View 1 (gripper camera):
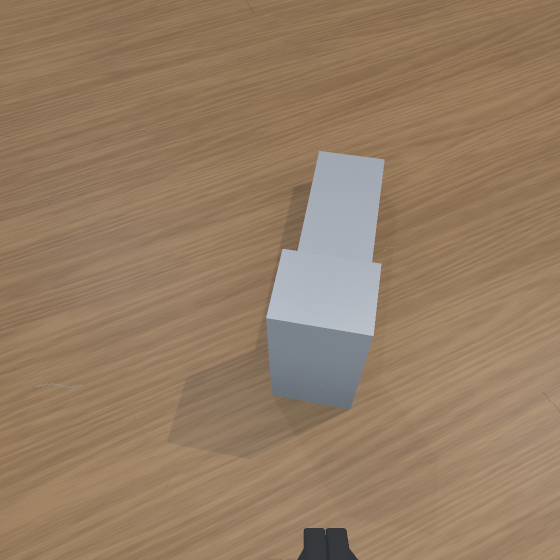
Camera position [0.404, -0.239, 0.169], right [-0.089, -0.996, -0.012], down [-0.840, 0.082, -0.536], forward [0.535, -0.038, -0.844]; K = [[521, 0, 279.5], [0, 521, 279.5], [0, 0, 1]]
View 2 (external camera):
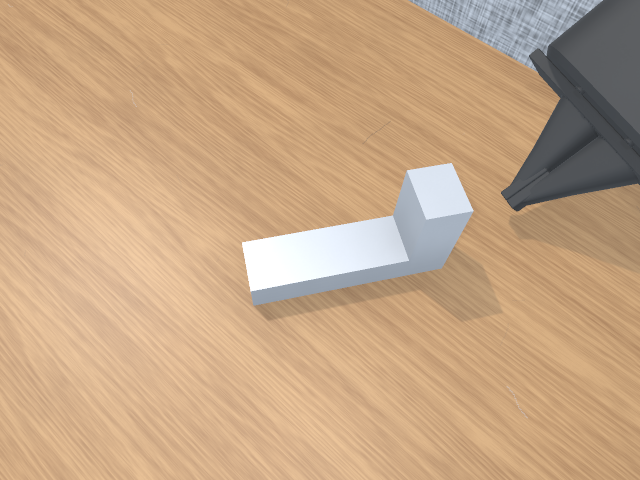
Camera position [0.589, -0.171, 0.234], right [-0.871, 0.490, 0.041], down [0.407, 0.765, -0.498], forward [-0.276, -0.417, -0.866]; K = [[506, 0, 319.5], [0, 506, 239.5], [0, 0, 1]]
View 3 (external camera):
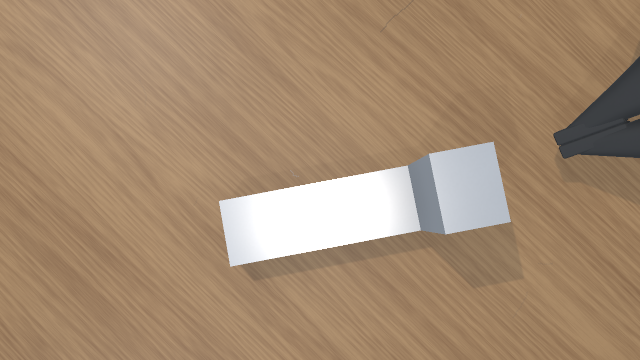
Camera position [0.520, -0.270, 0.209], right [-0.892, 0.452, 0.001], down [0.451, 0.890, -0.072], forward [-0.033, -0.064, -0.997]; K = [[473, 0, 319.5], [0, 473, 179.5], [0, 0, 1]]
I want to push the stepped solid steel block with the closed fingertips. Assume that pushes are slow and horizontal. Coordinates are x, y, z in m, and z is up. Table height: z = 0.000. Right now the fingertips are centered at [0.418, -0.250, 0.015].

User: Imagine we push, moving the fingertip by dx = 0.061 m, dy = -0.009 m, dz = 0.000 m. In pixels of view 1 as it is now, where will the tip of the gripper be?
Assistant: [325, 335]

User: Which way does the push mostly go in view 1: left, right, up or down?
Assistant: up

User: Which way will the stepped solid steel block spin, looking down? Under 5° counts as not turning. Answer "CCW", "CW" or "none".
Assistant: none
